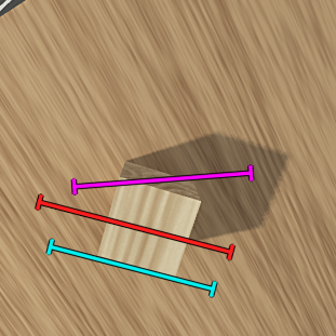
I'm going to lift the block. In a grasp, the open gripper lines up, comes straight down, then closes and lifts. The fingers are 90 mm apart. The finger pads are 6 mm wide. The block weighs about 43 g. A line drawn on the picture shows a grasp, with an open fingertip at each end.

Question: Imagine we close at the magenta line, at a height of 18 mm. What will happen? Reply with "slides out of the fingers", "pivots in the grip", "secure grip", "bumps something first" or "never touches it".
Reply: slides out of the fingers
